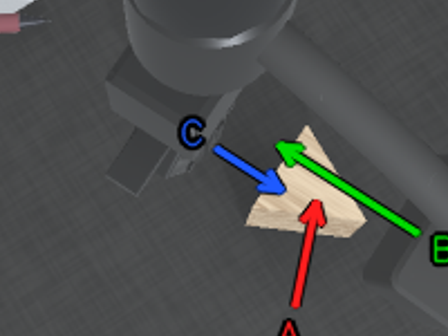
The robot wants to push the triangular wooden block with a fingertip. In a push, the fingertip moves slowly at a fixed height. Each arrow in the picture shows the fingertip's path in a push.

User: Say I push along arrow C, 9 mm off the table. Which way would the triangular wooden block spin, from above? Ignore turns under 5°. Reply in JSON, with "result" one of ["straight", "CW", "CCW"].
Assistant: {"result": "straight"}
